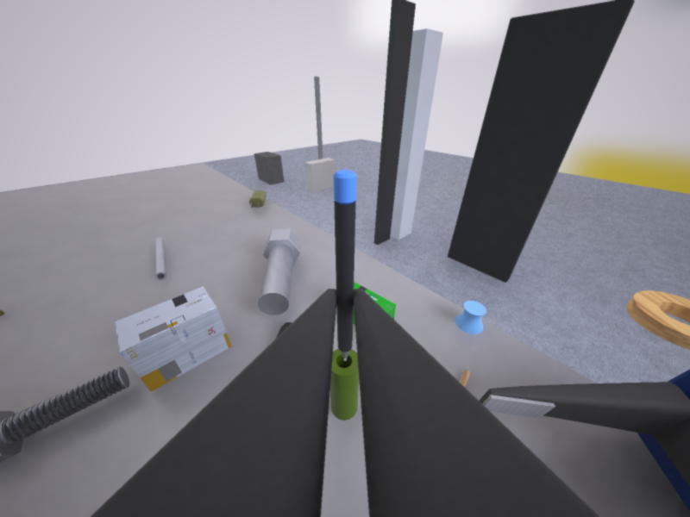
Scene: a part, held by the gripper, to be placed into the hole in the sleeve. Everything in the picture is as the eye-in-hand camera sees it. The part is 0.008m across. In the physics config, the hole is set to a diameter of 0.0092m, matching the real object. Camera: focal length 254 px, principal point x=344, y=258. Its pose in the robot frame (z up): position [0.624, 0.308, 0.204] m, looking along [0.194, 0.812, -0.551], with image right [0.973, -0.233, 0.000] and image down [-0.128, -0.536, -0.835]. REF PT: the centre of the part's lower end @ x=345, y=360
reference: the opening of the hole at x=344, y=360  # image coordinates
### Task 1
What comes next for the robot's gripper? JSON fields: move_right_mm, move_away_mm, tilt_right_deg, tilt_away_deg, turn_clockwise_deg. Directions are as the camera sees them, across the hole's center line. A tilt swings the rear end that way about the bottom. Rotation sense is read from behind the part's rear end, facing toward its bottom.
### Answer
{"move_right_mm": -0.4, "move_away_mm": 0.5, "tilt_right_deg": 0, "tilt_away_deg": 0, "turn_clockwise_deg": 0}
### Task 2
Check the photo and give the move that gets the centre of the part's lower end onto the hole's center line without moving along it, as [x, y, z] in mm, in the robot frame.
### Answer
[-0.3, 0.6, 0.0]
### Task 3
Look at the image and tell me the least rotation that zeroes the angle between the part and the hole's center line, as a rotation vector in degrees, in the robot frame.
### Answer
[0, 0, 0]
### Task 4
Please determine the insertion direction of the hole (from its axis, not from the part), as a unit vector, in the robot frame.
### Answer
[0.00, 0.00, -1.00]
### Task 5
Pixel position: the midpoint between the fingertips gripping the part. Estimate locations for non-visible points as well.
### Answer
x=344, y=295
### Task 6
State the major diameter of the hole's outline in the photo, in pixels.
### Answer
16 px
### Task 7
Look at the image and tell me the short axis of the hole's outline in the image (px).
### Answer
14 px
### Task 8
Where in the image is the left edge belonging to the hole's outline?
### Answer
x=336, y=360
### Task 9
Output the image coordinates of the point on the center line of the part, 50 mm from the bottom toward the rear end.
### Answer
x=345, y=292
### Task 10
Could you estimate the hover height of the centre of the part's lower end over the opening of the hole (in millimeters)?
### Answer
1.2 mm
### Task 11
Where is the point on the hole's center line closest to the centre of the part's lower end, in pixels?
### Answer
x=344, y=359
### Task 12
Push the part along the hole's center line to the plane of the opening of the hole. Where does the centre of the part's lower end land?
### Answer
x=345, y=361
